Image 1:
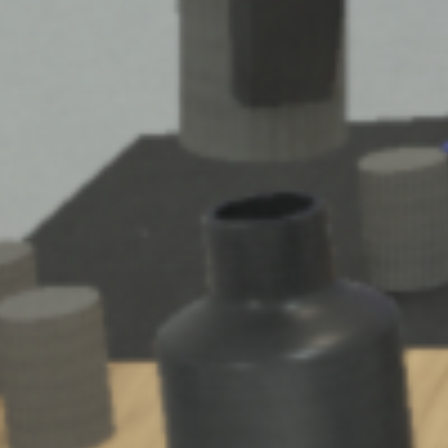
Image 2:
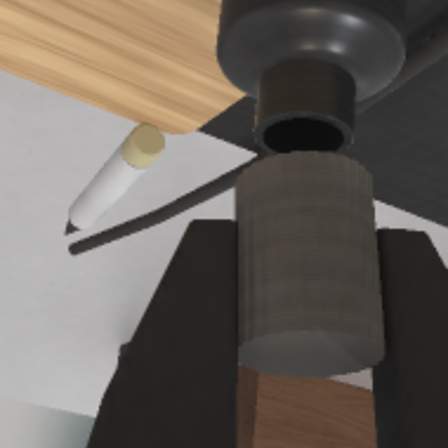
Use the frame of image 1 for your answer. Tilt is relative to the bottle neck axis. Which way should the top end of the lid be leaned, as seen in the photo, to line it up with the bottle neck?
Left
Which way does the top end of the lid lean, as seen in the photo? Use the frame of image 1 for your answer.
Right
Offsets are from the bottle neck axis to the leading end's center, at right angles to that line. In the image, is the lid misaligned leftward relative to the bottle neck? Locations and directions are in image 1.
No
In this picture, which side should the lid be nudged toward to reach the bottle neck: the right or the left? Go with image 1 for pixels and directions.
It should be nudged toward the left.
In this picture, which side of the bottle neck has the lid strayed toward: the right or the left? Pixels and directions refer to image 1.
It has strayed toward the right.
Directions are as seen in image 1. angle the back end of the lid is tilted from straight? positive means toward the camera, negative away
+3°
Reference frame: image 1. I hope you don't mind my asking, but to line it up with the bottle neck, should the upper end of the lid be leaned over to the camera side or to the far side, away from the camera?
Far side
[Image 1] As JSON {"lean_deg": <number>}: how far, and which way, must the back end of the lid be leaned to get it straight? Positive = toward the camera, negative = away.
{"lean_deg": -3}
